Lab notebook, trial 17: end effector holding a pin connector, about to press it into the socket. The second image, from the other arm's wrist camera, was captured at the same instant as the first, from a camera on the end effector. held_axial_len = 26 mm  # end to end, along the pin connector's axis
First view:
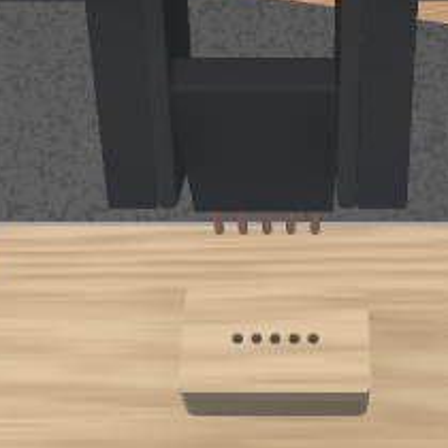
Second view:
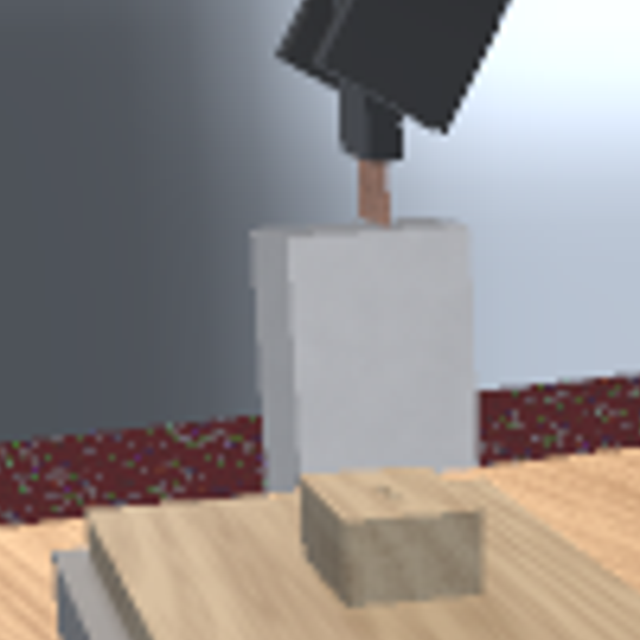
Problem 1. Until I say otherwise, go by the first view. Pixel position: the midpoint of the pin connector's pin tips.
(267, 230)

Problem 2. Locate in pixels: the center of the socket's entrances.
(275, 338)

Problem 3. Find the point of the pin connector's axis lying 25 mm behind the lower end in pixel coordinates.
(255, 80)

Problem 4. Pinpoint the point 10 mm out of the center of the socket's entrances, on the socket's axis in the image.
(273, 306)

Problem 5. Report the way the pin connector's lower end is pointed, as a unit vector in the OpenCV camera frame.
[0.00, 0.57, 0.82]

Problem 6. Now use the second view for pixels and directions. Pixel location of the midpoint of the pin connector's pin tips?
(374, 221)

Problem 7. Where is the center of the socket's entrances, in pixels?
(387, 491)

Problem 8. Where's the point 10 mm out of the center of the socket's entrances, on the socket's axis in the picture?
(383, 400)

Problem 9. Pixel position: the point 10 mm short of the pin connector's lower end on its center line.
(369, 123)

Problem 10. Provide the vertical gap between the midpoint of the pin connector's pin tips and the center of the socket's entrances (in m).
0.0289 m

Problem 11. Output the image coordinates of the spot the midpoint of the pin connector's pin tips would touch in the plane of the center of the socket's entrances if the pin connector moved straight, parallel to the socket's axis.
(387, 491)

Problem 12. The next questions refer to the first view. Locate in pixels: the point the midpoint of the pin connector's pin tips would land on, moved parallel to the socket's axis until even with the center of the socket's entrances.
(275, 338)
